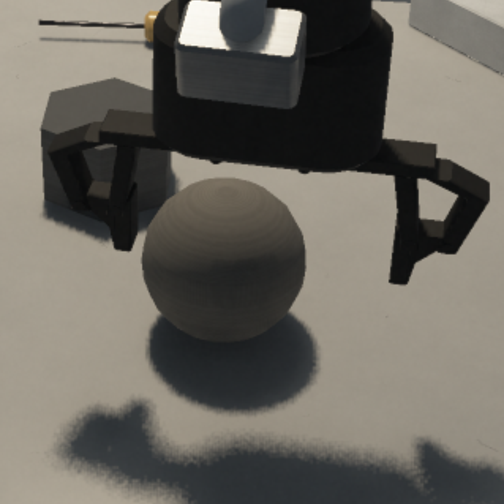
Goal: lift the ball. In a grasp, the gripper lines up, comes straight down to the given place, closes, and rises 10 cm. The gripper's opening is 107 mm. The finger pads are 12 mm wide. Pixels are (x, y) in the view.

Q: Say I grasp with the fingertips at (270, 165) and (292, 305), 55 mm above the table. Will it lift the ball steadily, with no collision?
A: No.
